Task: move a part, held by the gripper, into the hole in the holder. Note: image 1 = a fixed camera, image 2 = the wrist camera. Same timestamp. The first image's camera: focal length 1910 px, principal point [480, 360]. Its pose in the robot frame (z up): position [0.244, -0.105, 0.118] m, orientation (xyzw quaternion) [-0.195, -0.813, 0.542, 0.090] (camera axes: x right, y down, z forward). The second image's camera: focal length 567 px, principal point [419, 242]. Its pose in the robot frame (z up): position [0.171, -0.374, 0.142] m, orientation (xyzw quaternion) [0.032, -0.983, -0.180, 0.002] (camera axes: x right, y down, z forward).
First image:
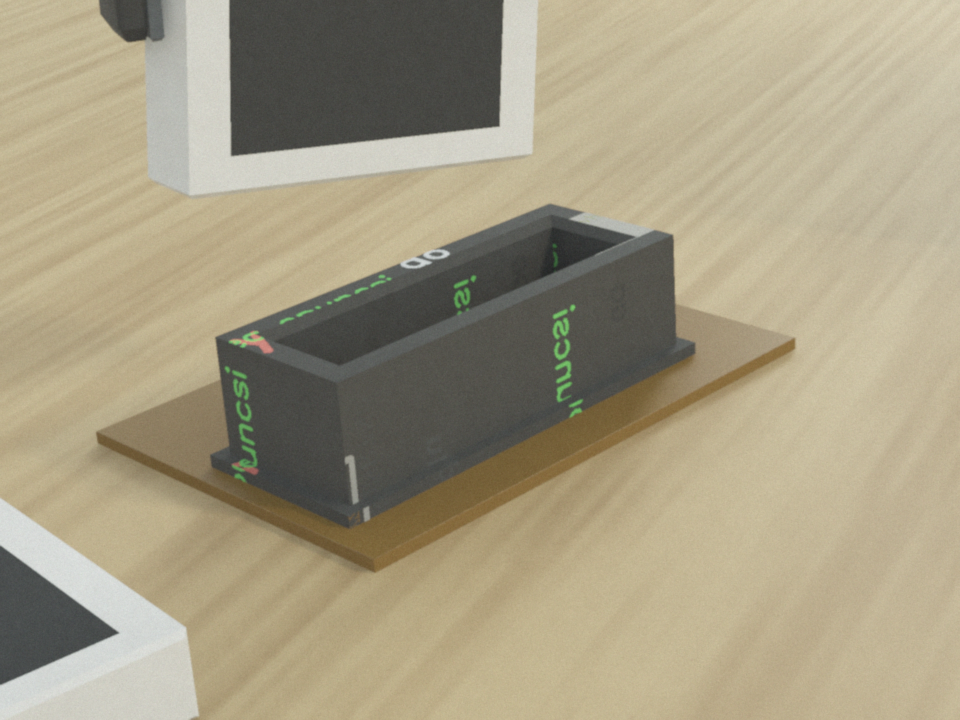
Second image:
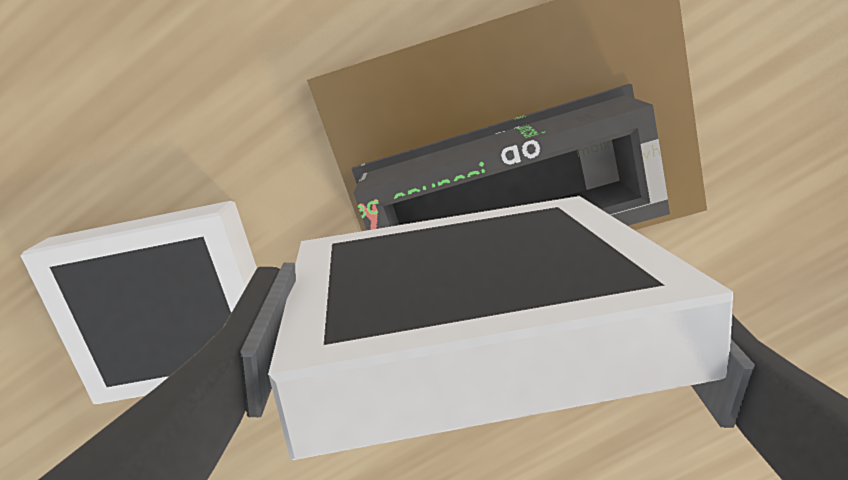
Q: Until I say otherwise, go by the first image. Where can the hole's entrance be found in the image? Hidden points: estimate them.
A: [454, 283]
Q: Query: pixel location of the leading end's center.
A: [347, 170]
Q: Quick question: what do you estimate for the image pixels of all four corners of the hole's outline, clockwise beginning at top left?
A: [268, 333], [551, 218], [624, 237], [340, 359]
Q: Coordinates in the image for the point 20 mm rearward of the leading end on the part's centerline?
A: [349, 18]
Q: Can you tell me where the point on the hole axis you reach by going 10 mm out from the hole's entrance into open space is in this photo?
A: [449, 216]
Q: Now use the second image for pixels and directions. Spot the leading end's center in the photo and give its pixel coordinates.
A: [445, 245]
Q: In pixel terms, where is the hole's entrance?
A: [512, 203]
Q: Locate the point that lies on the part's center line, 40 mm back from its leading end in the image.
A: [498, 349]
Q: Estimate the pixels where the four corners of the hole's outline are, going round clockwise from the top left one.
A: [382, 208], [632, 135], [643, 199], [402, 266]
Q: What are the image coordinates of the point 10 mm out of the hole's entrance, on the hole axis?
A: [519, 217]
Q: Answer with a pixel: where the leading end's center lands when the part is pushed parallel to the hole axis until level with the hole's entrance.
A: [442, 212]
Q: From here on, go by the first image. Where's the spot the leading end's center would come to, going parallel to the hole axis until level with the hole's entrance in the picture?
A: [361, 313]
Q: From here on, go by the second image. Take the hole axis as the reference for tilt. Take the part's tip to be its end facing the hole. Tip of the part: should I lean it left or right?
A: Right.
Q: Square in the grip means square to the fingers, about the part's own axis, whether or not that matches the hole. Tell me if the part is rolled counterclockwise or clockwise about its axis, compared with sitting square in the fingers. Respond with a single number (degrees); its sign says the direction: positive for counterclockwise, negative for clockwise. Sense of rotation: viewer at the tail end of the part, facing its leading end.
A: 10
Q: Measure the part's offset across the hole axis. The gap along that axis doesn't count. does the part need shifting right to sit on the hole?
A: yes
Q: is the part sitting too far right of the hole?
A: no
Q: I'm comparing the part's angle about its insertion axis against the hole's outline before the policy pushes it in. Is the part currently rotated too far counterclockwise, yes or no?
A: No.
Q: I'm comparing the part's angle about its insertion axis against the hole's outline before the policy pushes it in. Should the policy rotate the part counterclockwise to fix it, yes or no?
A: Yes.
